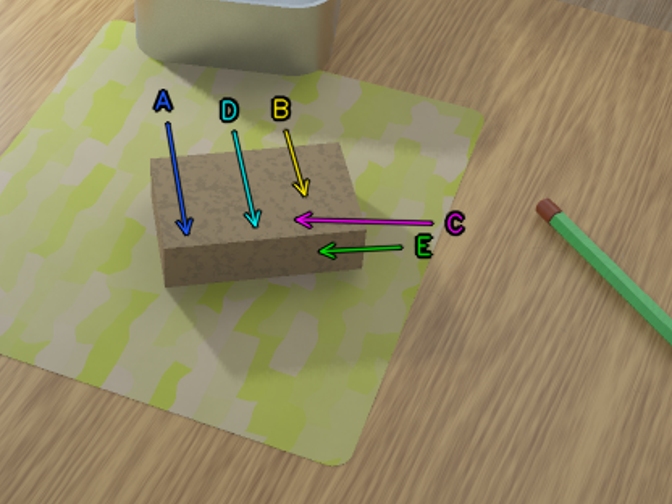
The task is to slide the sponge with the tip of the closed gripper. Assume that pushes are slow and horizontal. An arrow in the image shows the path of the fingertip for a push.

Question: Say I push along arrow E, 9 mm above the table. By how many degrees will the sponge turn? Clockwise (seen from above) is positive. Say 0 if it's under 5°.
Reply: 11
